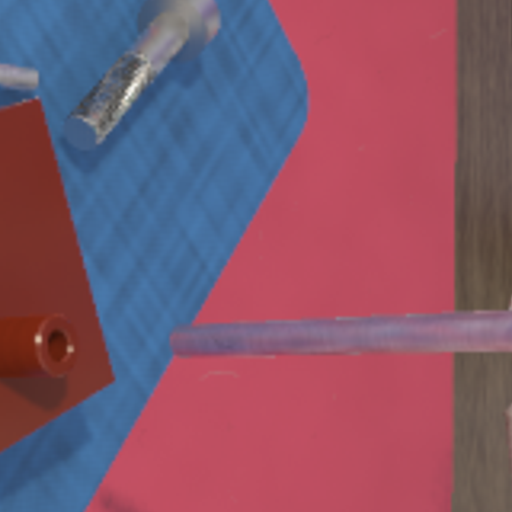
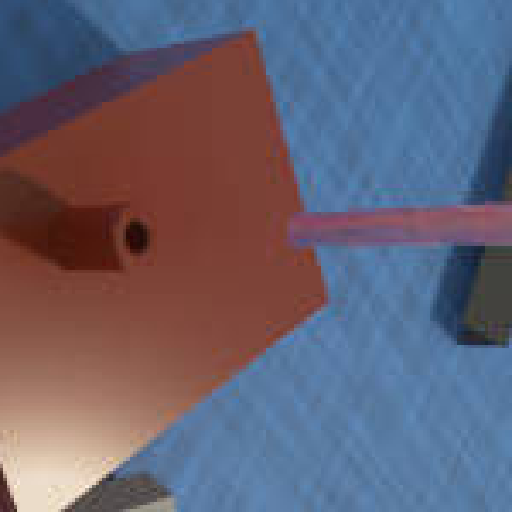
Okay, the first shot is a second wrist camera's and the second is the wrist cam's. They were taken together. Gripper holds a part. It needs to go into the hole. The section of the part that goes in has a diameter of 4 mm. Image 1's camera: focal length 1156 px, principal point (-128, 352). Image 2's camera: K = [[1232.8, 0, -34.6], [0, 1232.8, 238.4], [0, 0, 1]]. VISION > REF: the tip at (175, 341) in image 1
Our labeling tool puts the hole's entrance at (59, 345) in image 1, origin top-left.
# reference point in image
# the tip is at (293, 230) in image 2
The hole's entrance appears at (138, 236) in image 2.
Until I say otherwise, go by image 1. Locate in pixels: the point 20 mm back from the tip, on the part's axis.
(327, 336)

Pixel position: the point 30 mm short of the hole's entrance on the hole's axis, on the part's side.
(249, 338)

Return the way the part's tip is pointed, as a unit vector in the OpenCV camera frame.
[-0.62, 0.02, 0.78]

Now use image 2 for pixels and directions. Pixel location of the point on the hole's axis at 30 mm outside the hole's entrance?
(341, 230)

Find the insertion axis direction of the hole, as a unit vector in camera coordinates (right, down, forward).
[-0.63, 0.02, 0.78]

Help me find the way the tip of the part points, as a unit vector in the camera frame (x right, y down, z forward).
[-0.63, 0.03, 0.78]

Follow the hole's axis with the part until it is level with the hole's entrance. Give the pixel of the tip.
(154, 235)

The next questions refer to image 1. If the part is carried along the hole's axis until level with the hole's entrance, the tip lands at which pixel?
(45, 346)

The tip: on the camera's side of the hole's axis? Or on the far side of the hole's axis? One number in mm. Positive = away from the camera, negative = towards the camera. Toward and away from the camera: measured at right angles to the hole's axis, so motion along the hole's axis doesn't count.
-3.0

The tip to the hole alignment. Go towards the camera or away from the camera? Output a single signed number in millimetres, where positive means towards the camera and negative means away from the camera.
-3.0

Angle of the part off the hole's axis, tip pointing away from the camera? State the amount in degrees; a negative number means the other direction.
0
